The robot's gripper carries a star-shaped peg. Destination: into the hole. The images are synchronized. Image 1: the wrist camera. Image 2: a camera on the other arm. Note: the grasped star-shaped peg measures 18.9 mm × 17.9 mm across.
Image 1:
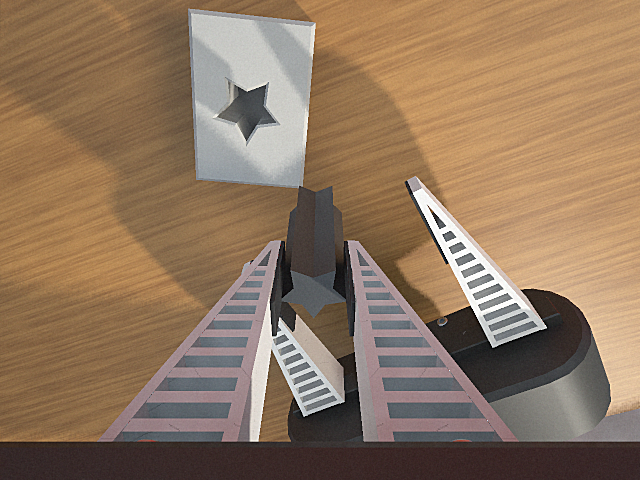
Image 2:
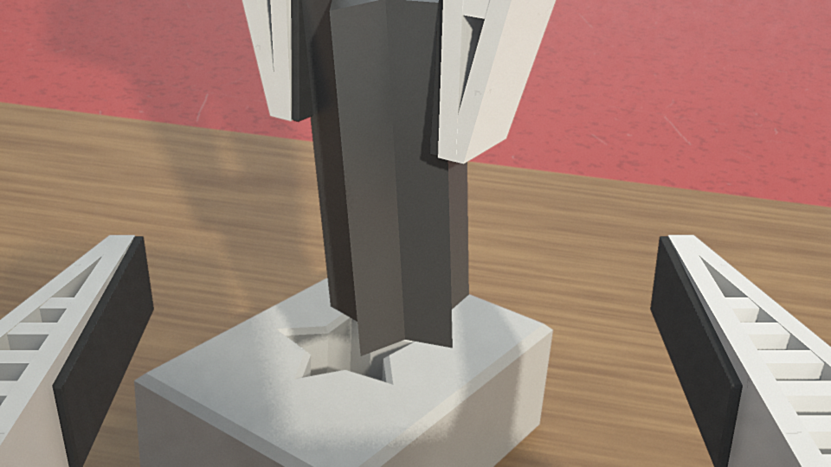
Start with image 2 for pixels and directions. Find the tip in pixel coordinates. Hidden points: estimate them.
(401, 314)
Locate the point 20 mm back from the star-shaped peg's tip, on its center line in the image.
(394, 183)
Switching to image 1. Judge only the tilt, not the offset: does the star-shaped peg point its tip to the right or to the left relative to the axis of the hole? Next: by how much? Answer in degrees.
1 degree right
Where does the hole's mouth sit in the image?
(246, 110)
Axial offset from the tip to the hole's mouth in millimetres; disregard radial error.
29 mm
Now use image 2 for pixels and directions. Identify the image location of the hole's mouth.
(348, 345)
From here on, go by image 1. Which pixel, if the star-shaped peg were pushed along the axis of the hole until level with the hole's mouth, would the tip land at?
(315, 179)
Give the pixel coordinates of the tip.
(315, 205)
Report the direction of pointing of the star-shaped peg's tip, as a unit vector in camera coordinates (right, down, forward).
[0.01, -0.59, 0.81]
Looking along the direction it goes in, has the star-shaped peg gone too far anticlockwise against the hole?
Yes
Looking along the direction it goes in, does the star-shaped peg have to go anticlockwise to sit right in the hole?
No
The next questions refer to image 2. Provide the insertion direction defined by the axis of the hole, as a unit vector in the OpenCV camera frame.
[-0.06, 0.90, 0.43]
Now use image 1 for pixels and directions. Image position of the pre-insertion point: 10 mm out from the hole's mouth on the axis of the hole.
(242, 114)
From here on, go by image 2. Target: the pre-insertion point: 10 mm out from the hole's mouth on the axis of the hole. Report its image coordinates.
(350, 297)
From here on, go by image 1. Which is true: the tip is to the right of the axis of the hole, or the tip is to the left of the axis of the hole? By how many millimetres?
27 mm right
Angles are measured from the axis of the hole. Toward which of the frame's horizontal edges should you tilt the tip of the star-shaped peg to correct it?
Toward the bottom edge
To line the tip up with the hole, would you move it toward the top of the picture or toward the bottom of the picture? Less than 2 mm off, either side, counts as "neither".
Up
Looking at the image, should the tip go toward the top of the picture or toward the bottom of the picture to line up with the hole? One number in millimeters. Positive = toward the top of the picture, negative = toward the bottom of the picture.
28
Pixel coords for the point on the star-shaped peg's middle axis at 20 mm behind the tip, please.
(314, 238)
